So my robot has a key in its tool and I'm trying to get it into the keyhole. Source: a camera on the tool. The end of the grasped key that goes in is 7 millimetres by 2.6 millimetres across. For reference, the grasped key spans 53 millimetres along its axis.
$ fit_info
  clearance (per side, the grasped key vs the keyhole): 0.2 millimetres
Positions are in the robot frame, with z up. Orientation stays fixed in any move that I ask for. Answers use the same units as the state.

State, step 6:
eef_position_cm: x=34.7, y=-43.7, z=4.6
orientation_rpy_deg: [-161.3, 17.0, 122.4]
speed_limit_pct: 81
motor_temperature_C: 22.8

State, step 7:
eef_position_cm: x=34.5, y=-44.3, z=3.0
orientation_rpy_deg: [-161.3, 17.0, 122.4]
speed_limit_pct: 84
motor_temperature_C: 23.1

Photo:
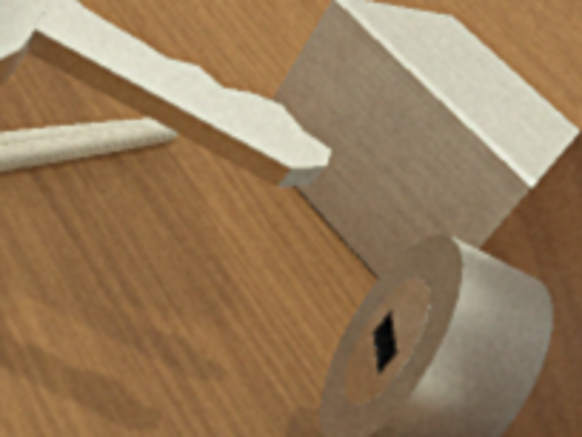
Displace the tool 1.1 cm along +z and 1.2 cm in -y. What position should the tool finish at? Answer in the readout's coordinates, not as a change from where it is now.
x=34.5, y=-45.5, z=4.1
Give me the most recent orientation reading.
[-161.3, 17.0, 122.4]
